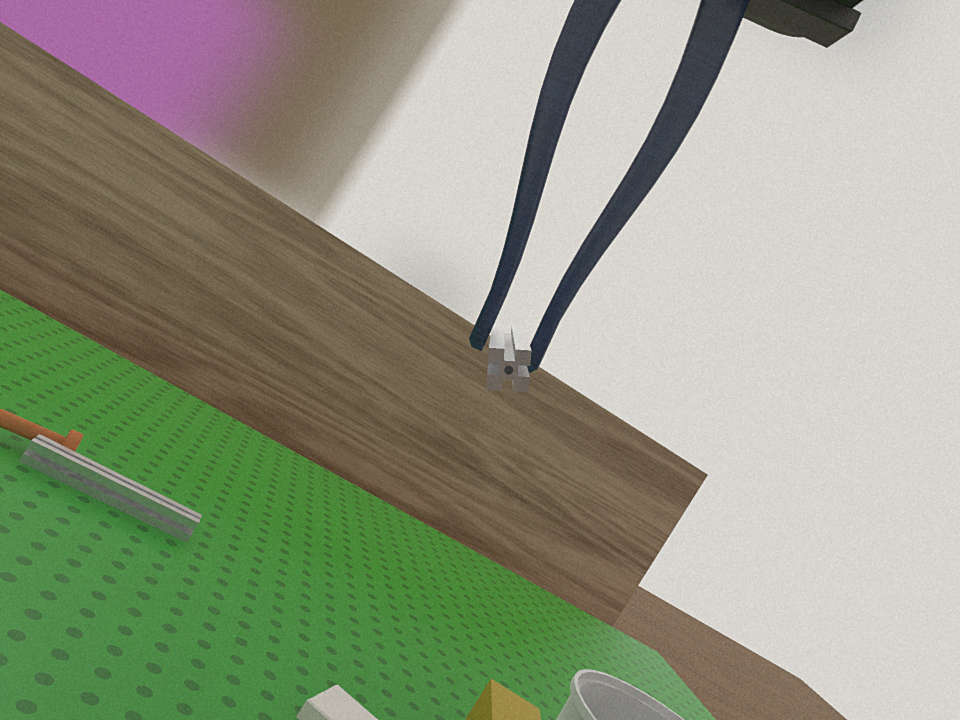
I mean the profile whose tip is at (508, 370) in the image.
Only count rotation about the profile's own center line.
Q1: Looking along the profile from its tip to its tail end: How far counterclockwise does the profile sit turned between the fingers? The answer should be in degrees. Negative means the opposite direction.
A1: 21
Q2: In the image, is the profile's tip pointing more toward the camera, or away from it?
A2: Toward
